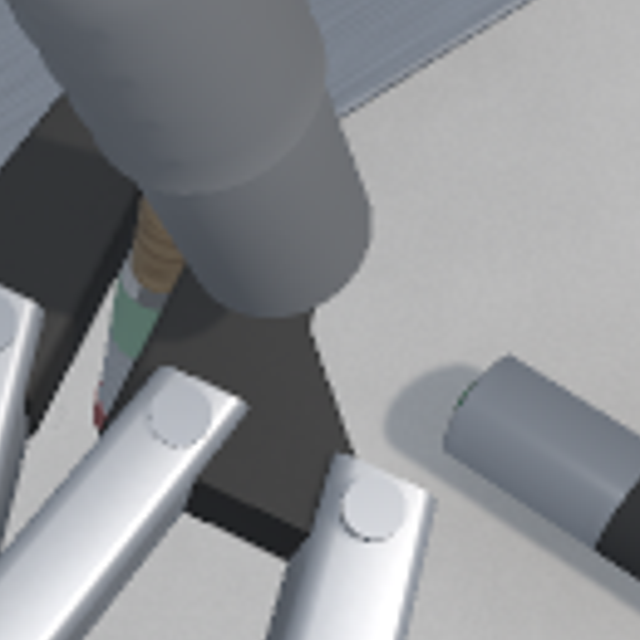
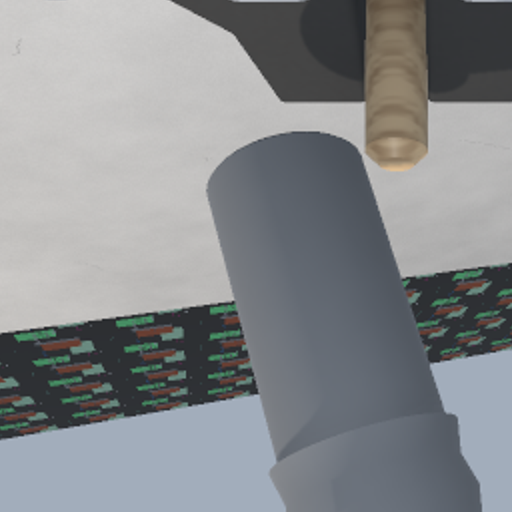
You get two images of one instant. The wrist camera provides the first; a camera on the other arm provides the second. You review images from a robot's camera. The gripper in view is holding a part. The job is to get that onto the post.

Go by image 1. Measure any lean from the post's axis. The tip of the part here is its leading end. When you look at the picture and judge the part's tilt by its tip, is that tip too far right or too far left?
The tip is too far right.
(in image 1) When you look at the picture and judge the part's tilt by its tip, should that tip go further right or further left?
The tip should go further left.
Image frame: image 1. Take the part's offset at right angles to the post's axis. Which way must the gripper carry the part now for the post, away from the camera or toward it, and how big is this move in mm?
Away from the camera, 6 mm.
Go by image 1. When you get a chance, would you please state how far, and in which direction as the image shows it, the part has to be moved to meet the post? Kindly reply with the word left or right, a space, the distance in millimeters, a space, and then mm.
left 8 mm
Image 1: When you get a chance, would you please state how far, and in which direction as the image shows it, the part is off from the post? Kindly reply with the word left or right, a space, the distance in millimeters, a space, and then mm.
right 8 mm
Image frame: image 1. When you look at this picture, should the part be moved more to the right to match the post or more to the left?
left
